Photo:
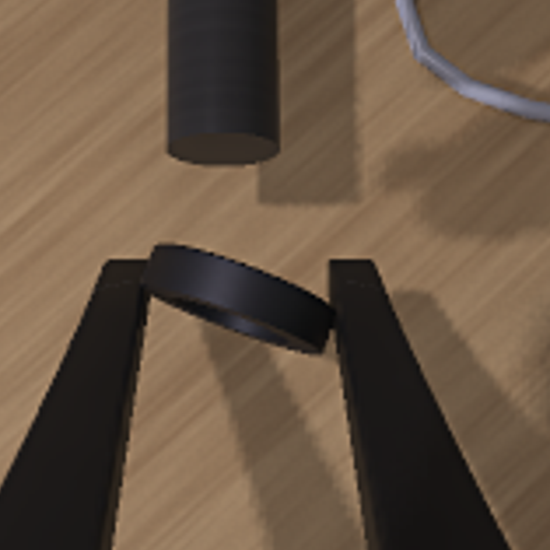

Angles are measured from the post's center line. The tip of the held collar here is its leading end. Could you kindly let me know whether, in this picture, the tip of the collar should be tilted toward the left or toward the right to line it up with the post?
The tip should be tilted toward the left.
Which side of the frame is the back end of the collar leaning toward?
Left
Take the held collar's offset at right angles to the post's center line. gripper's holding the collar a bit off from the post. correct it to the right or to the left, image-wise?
to the left
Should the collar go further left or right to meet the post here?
left
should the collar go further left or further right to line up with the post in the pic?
further left
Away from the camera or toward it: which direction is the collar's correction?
Away from the camera.
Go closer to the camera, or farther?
Farther.
